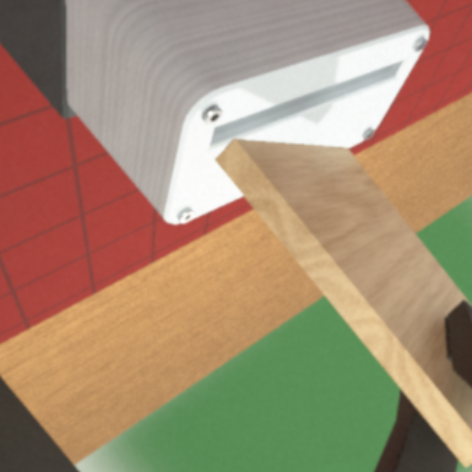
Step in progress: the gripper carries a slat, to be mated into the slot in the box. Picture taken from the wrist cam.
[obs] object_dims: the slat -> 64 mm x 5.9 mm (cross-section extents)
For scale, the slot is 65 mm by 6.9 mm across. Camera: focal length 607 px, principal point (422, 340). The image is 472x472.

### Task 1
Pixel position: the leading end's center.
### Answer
(293, 151)
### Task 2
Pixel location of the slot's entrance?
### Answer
(319, 99)
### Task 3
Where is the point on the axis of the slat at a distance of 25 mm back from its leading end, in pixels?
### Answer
(361, 236)
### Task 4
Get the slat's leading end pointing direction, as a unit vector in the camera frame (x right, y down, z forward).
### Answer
[-0.62, -0.78, -0.10]
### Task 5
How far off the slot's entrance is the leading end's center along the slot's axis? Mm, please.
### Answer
10.1 mm
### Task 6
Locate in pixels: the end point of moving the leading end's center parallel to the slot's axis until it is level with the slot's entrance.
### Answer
(265, 118)
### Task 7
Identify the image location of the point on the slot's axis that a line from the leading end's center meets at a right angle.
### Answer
(345, 129)
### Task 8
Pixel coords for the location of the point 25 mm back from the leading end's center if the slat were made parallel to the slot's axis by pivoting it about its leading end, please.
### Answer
(362, 233)
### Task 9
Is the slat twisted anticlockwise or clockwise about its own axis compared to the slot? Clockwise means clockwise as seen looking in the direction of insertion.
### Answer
clockwise
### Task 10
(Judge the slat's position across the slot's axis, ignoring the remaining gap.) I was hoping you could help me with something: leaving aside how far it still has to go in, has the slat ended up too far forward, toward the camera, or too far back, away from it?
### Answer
forward
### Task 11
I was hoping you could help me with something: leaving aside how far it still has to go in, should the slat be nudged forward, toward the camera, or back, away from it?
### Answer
back
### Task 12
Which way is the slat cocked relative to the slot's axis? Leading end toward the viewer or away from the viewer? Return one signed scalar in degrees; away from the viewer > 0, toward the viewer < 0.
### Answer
-6
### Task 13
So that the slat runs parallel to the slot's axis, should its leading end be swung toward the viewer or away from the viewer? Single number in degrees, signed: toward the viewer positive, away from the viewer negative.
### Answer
-6
